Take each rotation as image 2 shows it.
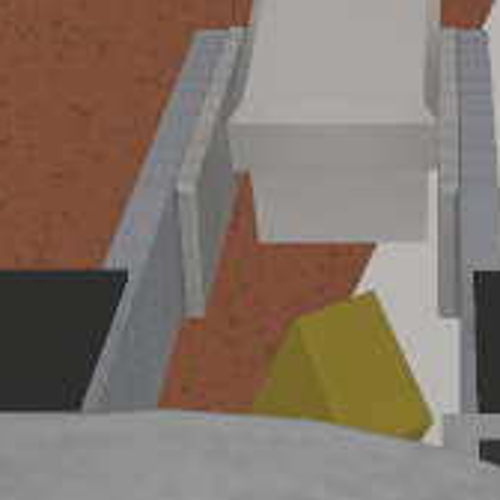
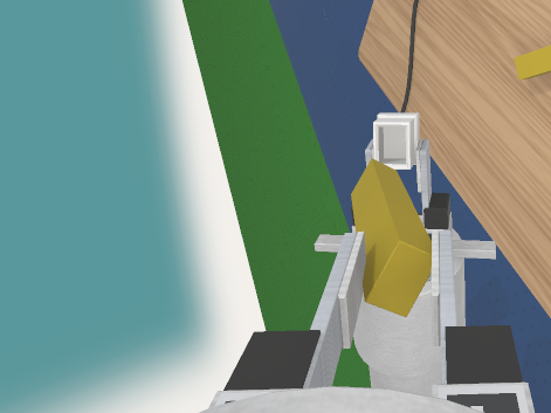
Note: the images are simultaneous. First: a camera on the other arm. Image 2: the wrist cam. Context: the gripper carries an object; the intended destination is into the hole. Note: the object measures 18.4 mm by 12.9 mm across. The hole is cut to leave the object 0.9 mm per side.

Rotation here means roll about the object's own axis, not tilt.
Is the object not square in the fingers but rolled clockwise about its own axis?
Yes
